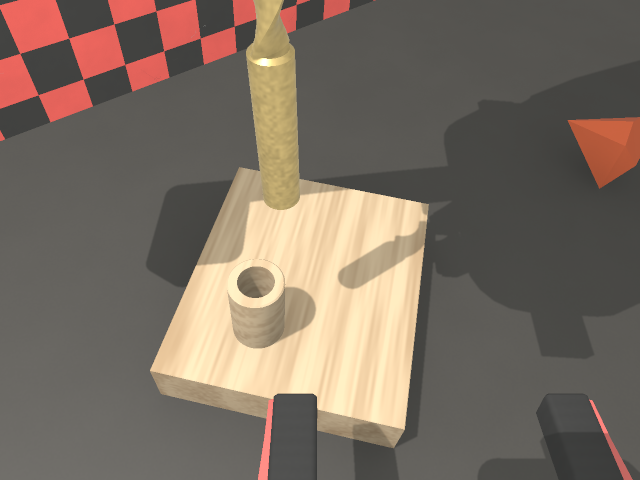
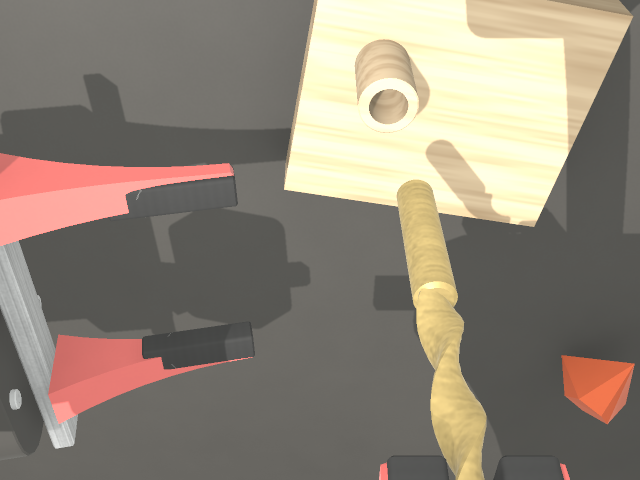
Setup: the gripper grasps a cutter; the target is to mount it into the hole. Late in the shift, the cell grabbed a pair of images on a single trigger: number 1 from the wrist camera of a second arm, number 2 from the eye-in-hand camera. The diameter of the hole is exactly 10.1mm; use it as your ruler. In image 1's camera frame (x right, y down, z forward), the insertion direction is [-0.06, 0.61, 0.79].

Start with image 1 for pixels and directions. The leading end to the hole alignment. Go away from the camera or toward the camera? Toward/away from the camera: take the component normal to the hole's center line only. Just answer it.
Toward
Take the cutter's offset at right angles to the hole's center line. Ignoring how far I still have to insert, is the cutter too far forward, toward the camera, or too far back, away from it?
It's too far back.
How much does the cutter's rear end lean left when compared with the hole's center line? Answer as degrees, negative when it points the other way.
3
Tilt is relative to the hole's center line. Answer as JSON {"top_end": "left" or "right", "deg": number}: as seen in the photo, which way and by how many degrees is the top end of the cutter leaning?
{"top_end": "left", "deg": 3}
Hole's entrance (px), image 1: (255, 281)
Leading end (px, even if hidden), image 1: (281, 198)
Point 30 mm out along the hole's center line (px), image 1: (251, 208)
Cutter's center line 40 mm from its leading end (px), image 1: (269, 37)
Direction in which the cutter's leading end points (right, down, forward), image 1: [-0.01, 0.61, 0.79]
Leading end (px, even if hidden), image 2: (414, 193)
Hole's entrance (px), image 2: (388, 107)
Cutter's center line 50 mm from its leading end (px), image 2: (444, 346)
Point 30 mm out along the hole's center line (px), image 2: (398, 171)
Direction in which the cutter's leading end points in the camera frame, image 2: [0.00, -0.59, 0.81]
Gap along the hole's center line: 29.1 mm
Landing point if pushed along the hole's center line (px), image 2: (403, 129)
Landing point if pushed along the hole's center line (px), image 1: (281, 270)
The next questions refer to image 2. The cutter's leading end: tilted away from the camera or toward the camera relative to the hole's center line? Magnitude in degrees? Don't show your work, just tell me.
Away, 3 deg
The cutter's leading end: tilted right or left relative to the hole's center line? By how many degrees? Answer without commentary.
Left, 1 deg
